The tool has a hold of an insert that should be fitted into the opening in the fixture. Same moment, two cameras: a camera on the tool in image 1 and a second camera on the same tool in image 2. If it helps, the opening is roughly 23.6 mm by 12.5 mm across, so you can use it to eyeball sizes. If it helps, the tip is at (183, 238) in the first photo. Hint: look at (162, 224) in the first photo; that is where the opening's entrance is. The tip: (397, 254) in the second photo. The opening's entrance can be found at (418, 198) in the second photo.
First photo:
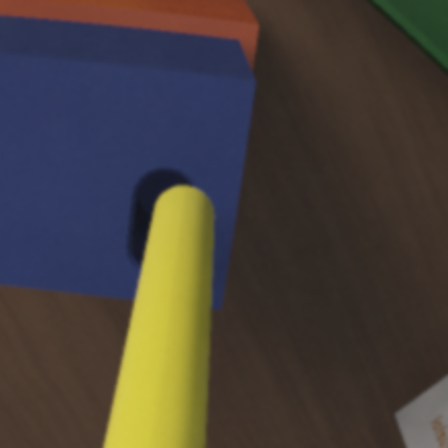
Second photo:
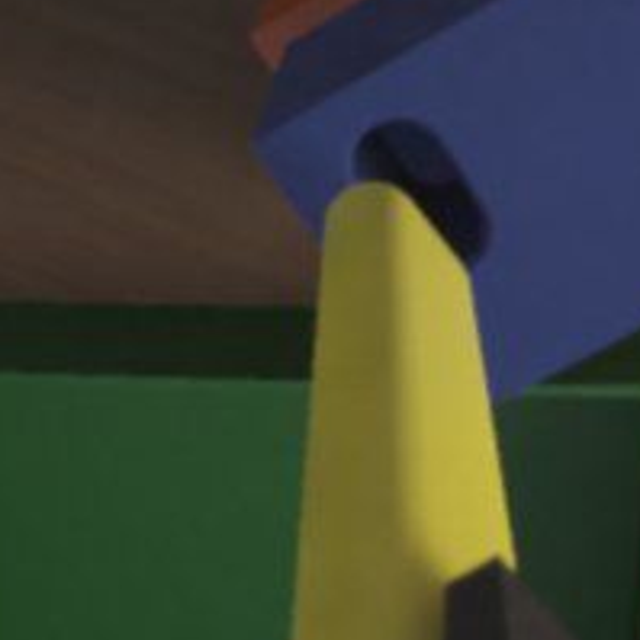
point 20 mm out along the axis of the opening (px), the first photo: (160, 261)
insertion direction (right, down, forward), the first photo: [0.06, -0.42, 0.91]
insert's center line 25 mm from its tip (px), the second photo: (401, 334)
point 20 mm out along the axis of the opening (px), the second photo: (418, 256)
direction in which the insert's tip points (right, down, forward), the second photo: [0.00, -0.38, 0.93]
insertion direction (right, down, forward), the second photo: [0.03, -0.40, 0.91]
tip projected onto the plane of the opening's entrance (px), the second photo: (398, 223)
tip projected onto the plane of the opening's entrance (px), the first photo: (183, 219)
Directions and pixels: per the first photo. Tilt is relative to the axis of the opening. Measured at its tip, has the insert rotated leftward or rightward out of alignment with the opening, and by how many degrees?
Rightward, 3°
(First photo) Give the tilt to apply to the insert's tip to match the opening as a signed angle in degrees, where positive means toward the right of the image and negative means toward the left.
-3°
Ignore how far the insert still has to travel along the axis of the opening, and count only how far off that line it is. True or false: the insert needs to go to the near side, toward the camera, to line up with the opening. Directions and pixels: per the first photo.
False
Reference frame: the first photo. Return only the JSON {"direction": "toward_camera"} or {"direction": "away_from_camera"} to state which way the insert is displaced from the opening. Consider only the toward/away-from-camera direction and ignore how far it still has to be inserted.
{"direction": "toward_camera"}
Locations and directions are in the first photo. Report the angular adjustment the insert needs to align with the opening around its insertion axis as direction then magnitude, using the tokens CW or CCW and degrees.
CW 5
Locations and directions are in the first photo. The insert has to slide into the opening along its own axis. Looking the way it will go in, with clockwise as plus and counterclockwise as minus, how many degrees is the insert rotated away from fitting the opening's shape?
-5°
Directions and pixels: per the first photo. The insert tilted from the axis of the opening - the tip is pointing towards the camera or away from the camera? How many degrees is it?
0 degrees
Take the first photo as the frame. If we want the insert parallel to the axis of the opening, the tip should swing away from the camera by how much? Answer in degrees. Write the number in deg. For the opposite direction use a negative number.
0
